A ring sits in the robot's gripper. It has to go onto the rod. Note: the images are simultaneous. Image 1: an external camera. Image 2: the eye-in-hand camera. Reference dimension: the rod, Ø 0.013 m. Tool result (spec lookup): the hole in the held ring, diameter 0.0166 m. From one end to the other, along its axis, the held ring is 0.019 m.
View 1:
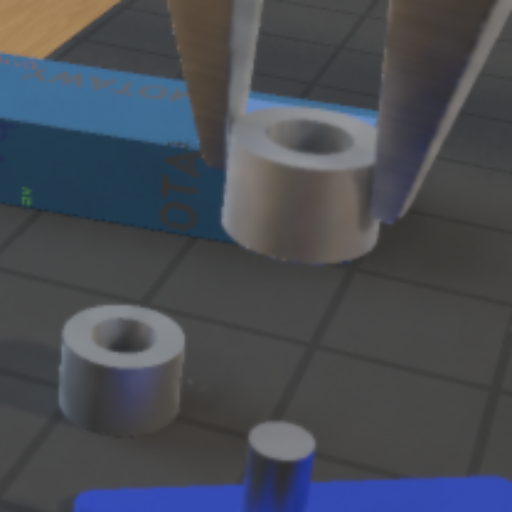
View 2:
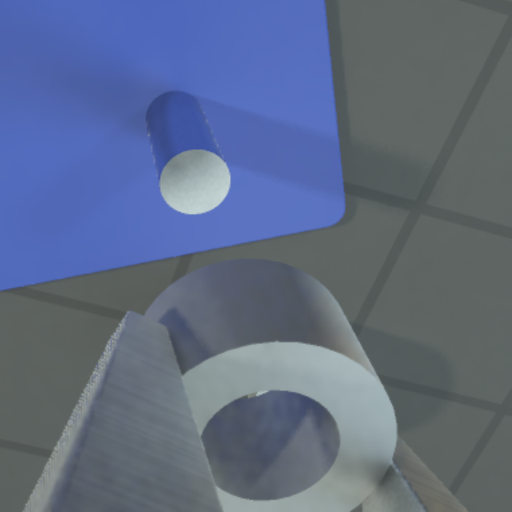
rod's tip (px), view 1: (282, 440)
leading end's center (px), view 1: (299, 228)
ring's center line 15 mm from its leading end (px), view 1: (307, 156)
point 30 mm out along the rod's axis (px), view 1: (298, 305)
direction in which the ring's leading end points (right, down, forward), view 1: [-0.08, 0.94, 0.34]
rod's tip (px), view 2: (195, 182)
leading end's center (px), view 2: (239, 351)
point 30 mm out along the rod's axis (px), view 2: (220, 262)
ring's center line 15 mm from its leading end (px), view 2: (261, 424)
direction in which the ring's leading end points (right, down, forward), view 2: [0.00, -0.41, 0.91]
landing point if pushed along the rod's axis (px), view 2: (198, 214)
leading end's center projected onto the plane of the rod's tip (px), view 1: (276, 420)

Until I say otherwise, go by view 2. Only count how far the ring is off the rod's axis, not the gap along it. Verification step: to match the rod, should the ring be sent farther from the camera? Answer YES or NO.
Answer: NO

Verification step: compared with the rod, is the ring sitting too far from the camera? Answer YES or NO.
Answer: YES
